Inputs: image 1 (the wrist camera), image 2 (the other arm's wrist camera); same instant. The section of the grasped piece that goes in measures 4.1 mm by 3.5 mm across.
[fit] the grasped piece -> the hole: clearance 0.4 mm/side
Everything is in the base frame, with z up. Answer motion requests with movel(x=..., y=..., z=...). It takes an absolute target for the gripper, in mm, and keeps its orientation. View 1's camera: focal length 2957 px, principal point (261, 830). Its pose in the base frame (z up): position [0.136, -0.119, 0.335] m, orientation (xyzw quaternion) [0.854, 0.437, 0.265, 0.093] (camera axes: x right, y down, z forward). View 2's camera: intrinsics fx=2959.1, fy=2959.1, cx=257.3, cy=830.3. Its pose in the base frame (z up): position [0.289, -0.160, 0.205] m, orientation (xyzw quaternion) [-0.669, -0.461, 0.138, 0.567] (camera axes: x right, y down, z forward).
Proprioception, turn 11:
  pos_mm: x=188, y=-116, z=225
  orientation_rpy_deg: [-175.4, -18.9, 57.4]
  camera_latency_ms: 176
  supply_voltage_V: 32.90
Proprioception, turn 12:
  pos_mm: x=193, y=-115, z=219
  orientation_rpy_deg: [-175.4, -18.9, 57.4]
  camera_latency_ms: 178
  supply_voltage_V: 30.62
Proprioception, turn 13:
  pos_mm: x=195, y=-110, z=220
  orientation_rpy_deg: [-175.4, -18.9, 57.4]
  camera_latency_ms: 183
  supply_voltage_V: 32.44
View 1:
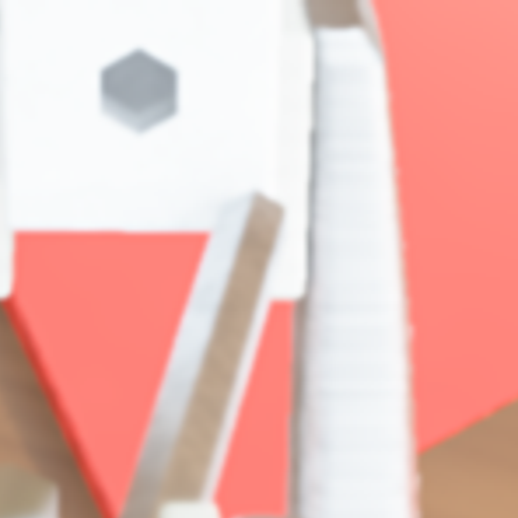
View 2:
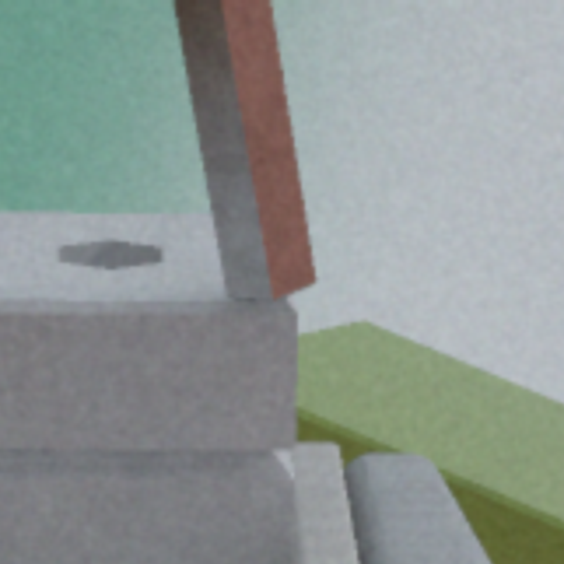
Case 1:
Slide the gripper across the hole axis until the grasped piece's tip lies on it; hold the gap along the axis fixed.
movel(x=186, y=-112, z=218)

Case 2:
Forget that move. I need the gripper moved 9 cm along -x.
movel(x=105, y=-110, z=220)
